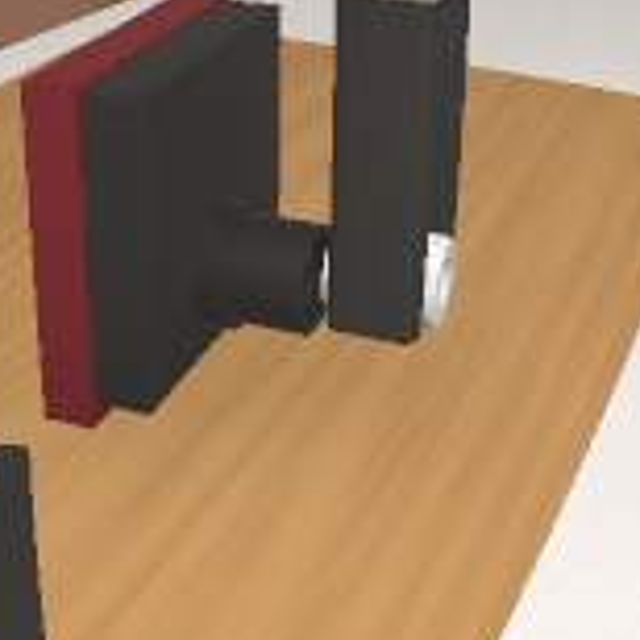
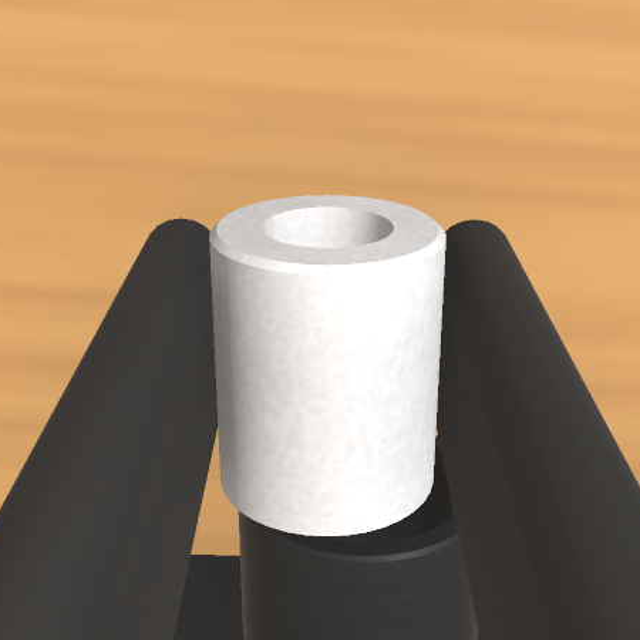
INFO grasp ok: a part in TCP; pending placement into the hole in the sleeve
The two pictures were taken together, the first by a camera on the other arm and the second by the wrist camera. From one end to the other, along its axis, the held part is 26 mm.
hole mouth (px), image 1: [318, 280]
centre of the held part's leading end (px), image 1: [336, 263]
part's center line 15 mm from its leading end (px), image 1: [399, 274]
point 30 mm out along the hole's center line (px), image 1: [446, 303]
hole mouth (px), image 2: [362, 479]
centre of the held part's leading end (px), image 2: [327, 471]
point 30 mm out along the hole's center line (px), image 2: [368, 201]
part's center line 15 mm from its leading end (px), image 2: [327, 334]
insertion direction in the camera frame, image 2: [0.00, 0.92, 0.38]
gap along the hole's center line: 3 mm
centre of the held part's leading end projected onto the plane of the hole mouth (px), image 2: [326, 497]
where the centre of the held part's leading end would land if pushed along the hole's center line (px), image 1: [324, 261]
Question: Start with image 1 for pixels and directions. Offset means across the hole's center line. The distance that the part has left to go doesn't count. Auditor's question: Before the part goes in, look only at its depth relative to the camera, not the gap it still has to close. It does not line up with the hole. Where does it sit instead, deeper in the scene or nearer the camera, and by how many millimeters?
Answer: Deeper in the scene, 2 mm
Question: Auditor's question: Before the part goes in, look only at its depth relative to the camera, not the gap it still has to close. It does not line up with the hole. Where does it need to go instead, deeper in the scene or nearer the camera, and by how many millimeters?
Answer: Nearer the camera, 2 mm
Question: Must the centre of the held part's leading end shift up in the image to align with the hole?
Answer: no
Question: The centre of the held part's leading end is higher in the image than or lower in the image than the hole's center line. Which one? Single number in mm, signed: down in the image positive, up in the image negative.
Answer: -4
